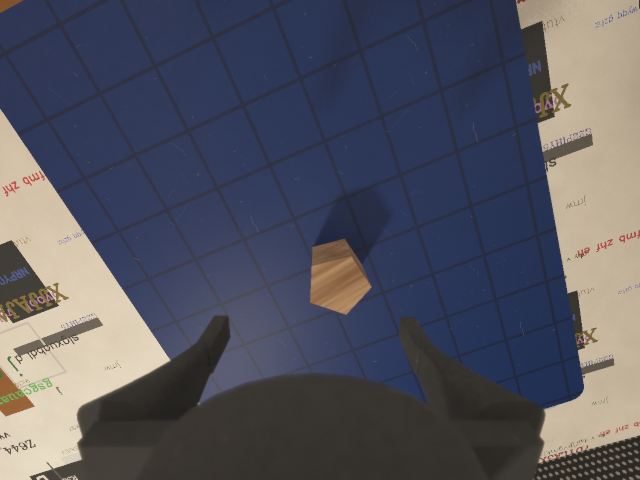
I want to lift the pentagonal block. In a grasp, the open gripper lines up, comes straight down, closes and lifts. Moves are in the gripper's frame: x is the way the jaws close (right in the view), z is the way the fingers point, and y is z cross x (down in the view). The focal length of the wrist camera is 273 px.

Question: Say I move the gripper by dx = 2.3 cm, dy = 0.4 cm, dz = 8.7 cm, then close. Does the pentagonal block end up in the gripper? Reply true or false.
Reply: true
